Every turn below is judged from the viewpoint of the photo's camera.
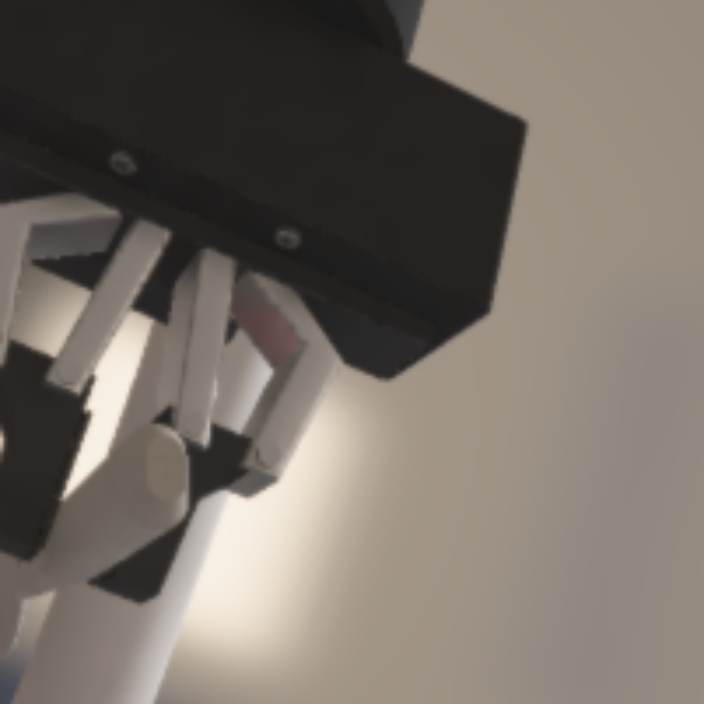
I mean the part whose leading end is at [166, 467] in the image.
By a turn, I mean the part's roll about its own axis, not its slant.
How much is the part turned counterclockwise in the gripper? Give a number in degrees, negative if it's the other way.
+18.5
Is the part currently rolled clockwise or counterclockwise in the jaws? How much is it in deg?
Counterclockwise, 18.5 degrees
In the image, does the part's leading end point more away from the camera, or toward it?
Toward
